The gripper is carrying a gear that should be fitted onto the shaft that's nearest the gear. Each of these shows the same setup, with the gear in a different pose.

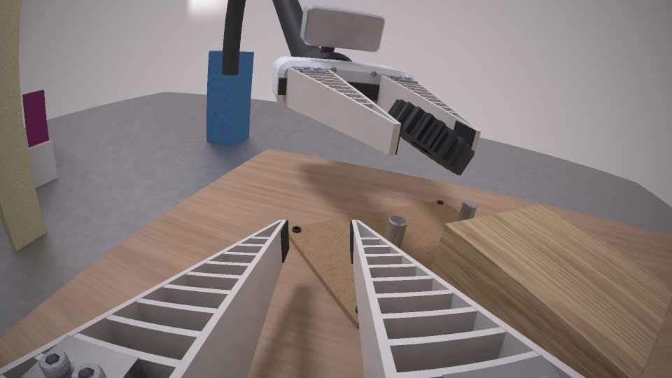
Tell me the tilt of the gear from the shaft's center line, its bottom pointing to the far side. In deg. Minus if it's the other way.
-18
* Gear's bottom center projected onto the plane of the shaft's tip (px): (404, 220)

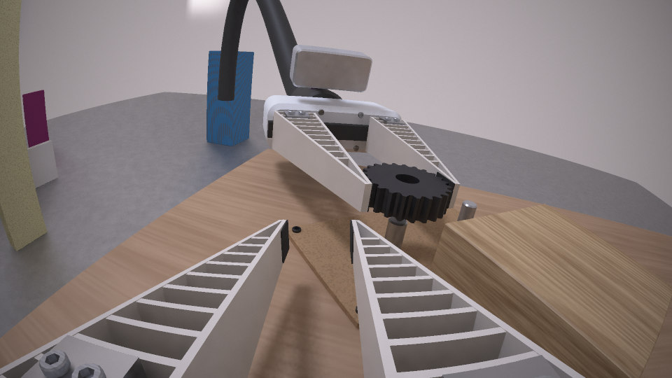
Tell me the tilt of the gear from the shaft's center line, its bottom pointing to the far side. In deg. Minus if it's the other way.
0
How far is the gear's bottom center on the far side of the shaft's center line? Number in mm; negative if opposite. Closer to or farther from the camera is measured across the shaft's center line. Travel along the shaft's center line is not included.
0.0
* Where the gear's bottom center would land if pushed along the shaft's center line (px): (398, 219)

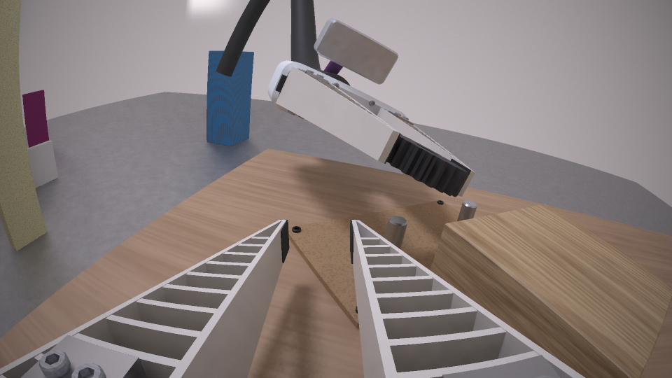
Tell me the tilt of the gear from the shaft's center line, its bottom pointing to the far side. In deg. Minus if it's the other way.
-11
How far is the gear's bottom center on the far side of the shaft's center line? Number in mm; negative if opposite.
-4.7
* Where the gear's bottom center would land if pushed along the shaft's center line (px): (403, 225)

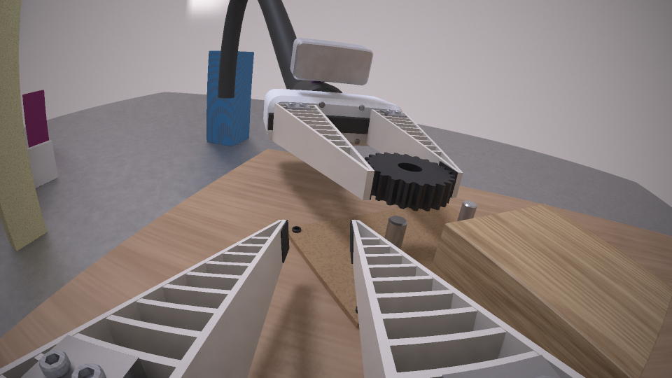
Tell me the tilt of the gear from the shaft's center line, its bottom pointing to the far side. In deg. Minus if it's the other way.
0
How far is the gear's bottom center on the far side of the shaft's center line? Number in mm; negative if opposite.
0.0
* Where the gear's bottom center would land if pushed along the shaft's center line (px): (398, 219)

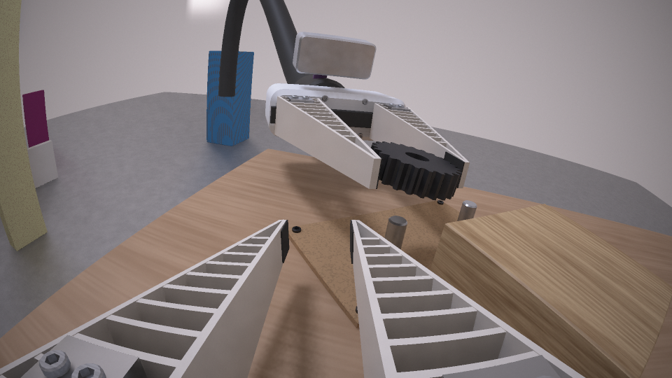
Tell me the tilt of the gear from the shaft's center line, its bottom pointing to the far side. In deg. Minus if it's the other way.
-4
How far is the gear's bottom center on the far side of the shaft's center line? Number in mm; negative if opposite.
-1.0
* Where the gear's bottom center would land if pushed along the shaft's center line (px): (400, 221)

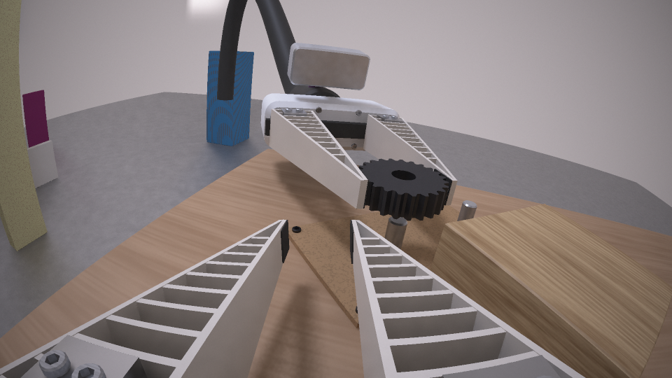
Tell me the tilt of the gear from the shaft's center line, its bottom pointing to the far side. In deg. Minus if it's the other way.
3
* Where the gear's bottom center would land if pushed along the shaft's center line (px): (394, 219)

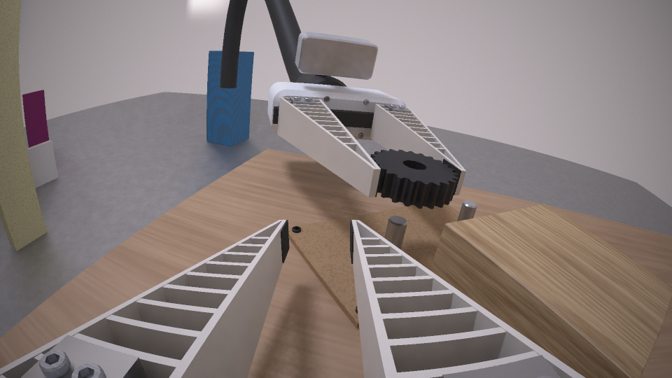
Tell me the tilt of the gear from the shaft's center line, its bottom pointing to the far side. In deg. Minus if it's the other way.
2
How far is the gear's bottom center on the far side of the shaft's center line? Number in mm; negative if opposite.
4.2
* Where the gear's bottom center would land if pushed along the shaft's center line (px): (402, 216)
